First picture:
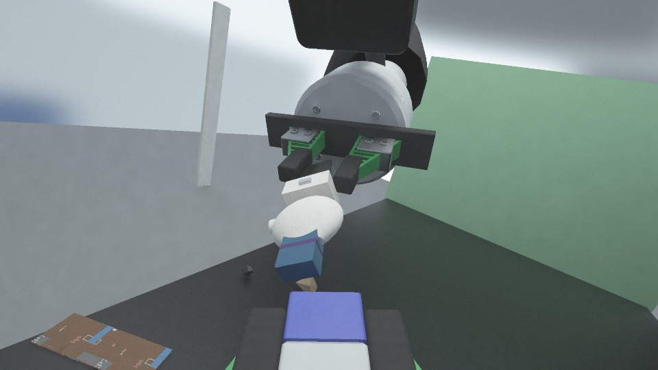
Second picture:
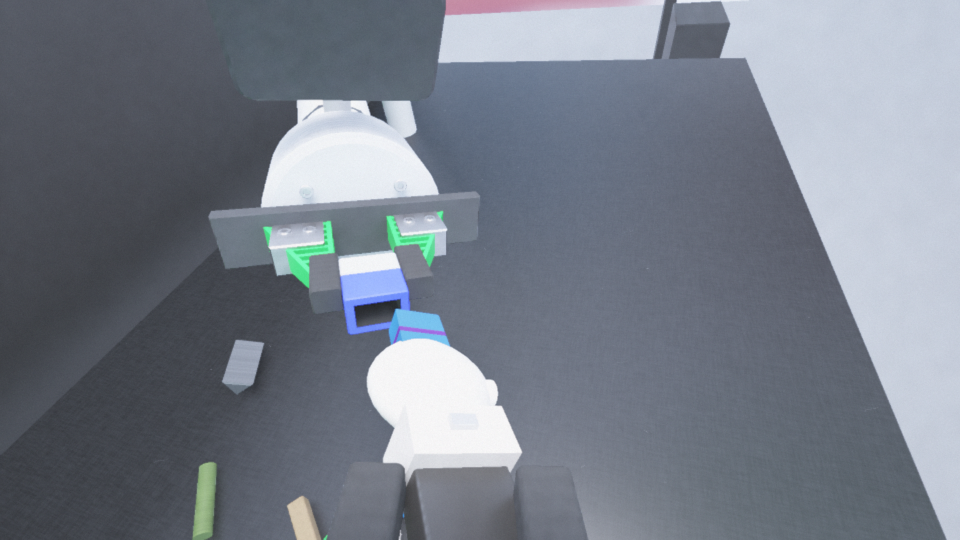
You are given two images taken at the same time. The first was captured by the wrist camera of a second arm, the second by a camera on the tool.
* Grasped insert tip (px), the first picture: (297, 271)
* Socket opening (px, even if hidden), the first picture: (325, 308)
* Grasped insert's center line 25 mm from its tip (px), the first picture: (307, 221)
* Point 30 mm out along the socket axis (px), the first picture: (325, 238)
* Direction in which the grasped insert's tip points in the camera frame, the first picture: [-0.06, 0.51, -0.86]
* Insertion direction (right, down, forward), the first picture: [-0.01, 0.47, -0.88]
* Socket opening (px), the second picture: (378, 313)
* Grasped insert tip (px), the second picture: (413, 321)
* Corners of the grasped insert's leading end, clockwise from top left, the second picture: (396, 308), (437, 314), (429, 333), (389, 328)
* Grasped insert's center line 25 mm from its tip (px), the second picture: (431, 387)
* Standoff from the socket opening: 10.1 mm
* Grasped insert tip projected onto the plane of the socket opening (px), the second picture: (406, 300)
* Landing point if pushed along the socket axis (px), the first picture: (293, 299)
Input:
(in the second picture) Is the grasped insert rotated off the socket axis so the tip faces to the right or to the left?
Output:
Right
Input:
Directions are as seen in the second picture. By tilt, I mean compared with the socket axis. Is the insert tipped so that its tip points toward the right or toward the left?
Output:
Its tip points toward the right.
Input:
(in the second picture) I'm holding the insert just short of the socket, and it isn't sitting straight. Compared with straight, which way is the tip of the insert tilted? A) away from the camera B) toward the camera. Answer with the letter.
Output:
A
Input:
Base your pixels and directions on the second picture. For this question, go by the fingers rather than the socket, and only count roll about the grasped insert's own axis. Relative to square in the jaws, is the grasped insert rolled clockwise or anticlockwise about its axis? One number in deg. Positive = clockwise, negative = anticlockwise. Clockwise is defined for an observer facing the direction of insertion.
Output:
19
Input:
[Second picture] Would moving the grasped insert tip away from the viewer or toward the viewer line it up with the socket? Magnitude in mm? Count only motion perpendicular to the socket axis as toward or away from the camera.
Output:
1.7 mm away
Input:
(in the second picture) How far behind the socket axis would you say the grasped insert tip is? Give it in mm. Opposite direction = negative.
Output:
-1.7
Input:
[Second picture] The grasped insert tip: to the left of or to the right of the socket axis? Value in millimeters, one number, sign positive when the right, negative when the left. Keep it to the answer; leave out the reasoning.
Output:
8.7
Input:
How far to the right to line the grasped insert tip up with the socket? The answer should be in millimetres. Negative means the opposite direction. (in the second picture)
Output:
-8.7
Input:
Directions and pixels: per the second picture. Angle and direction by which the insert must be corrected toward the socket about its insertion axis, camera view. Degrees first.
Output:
19° counterclockwise
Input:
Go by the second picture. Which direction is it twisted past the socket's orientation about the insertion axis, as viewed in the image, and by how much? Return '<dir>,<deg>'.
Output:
clockwise,19
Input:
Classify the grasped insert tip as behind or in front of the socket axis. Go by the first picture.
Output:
In front
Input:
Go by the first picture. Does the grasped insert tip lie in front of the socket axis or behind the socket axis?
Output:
In front
